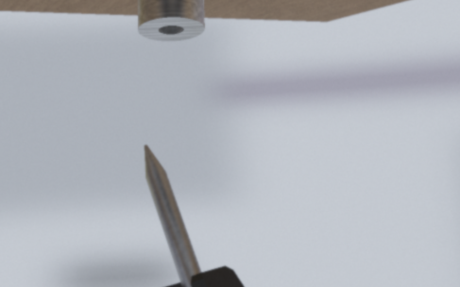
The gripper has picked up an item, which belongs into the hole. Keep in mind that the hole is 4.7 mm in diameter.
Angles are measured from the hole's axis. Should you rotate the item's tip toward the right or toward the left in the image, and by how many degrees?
Toward the right, 18°
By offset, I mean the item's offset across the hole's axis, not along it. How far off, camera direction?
3 mm too close to the camera.
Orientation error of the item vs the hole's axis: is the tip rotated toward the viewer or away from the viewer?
away
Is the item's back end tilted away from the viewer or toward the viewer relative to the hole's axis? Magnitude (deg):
9° toward
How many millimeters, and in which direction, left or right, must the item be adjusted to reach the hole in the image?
5 mm, right
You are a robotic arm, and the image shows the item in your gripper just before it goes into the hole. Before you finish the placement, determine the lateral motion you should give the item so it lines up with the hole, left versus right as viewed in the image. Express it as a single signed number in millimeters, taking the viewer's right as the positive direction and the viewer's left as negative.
+5 mm
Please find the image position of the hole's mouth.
x=171, y=30
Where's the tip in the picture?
x=145, y=145
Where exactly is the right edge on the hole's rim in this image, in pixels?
x=183, y=29
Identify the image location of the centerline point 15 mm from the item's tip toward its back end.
x=176, y=233
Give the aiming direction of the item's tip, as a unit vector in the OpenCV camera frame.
[-0.30, -0.87, 0.40]
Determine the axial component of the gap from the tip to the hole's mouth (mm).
21
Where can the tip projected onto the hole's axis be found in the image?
x=173, y=147
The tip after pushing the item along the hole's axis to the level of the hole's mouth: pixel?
x=144, y=24
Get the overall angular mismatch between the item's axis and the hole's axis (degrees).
20
